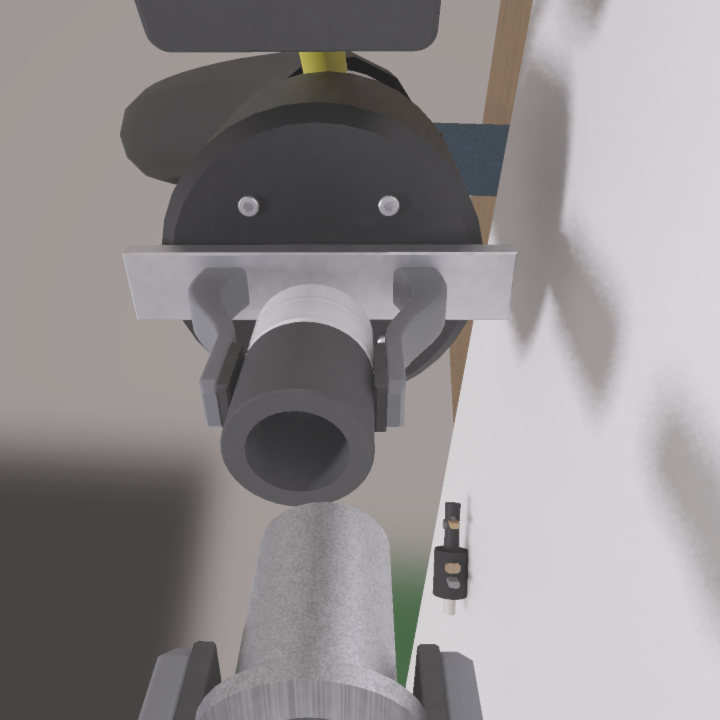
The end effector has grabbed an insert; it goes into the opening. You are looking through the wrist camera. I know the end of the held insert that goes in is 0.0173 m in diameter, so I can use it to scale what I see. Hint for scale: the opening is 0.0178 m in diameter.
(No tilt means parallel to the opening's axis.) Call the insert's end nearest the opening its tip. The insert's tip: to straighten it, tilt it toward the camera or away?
Toward, by 3°.

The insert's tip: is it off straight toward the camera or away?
Away, by 3°.

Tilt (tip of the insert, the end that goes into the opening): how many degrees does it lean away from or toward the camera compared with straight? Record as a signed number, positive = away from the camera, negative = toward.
3°

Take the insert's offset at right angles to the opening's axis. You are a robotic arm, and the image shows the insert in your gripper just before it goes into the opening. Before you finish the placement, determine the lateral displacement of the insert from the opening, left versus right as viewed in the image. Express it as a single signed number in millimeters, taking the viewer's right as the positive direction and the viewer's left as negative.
+5.7 mm

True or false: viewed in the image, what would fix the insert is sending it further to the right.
False

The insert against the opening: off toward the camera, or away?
toward the camera

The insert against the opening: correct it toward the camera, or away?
away
